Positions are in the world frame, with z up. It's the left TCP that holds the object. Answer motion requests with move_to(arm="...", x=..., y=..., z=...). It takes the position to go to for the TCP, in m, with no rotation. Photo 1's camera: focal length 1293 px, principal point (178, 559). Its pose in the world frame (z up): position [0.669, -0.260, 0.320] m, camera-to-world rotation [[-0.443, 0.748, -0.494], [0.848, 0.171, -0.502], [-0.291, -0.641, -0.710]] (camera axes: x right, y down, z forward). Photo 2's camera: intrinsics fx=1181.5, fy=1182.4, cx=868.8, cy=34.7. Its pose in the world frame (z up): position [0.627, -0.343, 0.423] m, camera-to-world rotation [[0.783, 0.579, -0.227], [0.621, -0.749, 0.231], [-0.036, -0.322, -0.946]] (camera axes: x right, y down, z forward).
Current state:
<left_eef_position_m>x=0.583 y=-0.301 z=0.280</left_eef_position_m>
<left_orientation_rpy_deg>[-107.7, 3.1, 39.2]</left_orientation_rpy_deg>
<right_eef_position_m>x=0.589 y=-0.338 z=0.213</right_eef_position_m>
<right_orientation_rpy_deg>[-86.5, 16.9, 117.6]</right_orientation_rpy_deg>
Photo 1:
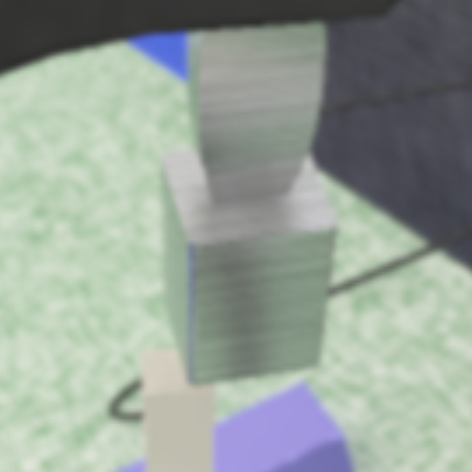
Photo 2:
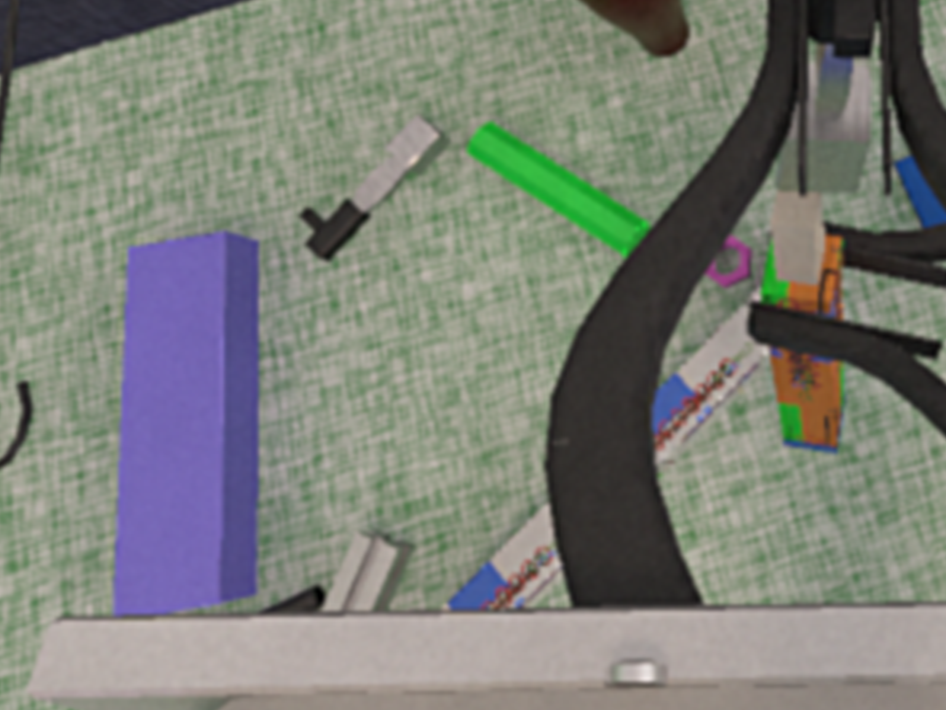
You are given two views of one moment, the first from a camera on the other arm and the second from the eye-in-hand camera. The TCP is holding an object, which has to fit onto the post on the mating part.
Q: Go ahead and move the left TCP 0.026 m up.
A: move_to(arm="left", x=0.583, y=-0.301, z=0.306)
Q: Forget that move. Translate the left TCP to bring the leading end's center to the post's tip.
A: move_to(arm="left", x=0.585, y=-0.309, z=0.276)
